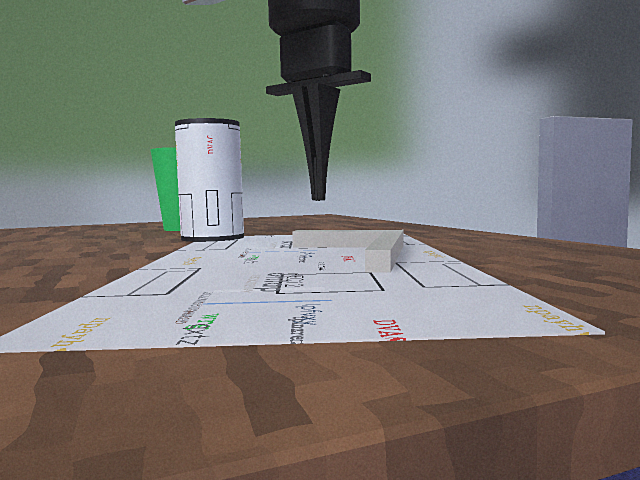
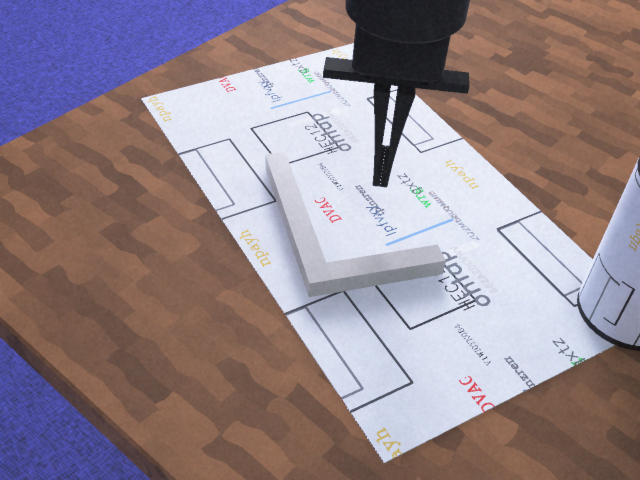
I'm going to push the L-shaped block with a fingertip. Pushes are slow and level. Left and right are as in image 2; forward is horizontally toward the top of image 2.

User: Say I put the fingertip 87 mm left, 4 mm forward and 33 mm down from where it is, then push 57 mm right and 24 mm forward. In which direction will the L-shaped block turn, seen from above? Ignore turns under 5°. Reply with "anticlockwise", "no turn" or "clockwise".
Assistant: clockwise
